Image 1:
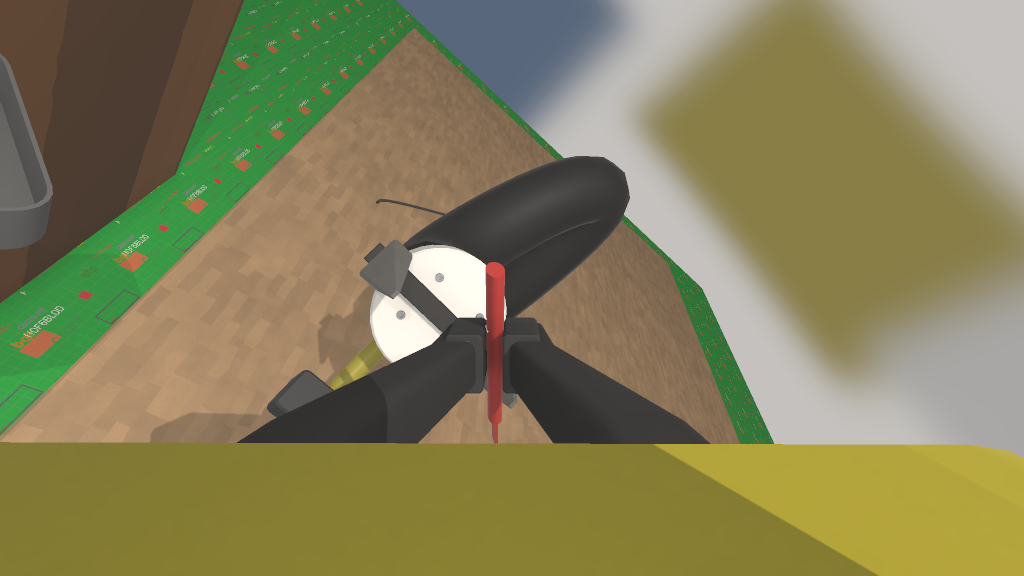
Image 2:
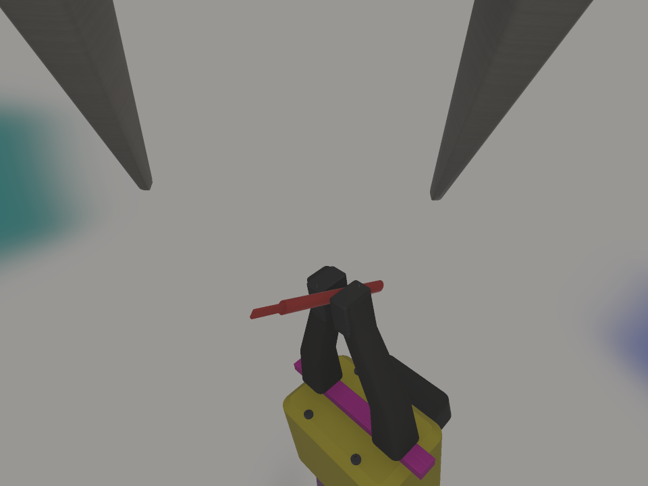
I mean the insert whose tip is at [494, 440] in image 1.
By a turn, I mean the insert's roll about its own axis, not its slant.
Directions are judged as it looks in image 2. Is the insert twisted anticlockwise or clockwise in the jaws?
clockwise
